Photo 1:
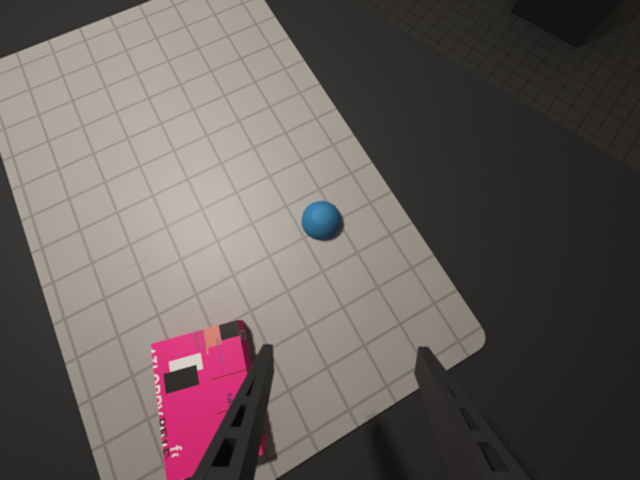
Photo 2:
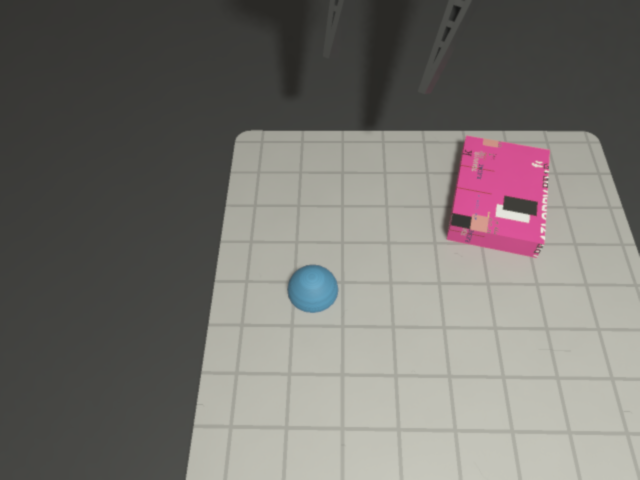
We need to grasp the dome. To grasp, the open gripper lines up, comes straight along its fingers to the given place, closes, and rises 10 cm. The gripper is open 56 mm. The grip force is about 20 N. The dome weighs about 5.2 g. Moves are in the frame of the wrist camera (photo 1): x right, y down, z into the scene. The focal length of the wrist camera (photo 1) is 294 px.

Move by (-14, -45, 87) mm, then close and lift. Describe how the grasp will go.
The fingers miss it, and close on air.
